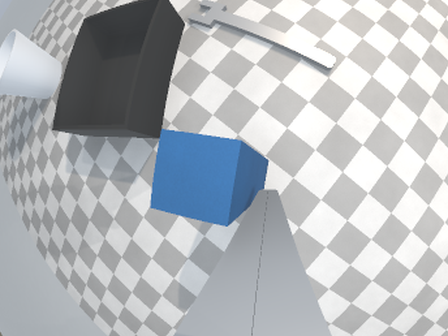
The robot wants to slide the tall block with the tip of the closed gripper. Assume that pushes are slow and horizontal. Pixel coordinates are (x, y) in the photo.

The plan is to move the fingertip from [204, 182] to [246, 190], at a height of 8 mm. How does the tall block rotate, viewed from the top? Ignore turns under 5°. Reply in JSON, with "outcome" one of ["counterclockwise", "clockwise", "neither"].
{"outcome": "counterclockwise"}
